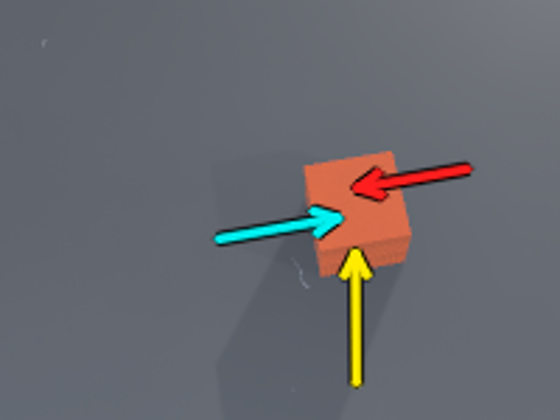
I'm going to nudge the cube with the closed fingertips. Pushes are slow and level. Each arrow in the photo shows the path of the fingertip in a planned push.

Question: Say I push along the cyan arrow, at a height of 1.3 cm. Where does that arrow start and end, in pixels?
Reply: From [218, 239] to [337, 218]

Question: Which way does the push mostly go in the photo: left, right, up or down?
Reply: right

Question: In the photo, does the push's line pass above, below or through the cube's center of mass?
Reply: Through it

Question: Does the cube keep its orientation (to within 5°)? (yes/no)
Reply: yes
